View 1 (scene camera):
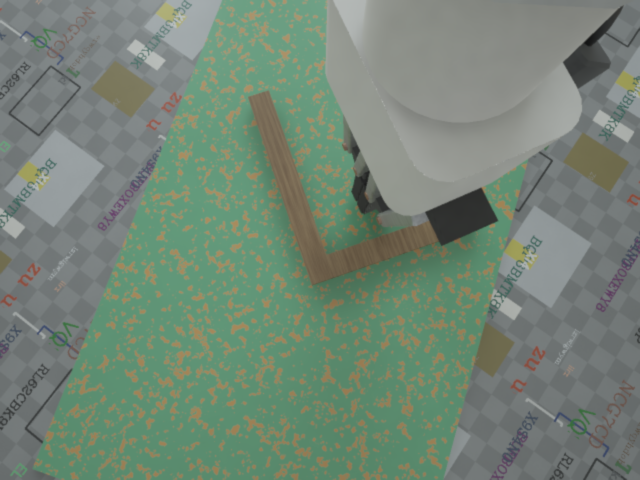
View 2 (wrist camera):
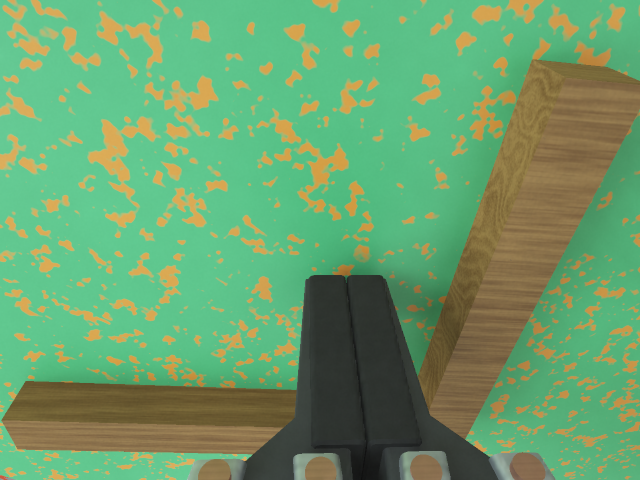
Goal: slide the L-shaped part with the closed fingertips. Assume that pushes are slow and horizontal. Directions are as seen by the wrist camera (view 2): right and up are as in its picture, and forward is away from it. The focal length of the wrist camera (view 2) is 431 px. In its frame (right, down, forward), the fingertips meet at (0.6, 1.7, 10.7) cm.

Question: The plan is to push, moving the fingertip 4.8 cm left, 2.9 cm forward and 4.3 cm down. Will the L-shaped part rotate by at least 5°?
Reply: Yes

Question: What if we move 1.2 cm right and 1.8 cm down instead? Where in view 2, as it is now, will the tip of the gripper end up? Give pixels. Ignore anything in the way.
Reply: (390, 380)

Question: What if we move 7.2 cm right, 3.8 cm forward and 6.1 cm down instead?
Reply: (551, 471)
